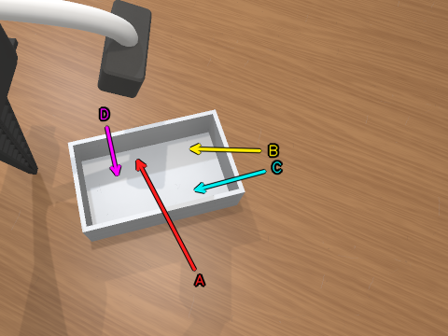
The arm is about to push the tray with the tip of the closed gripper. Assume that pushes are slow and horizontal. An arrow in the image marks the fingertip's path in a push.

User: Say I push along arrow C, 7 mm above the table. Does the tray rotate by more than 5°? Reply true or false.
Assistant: true
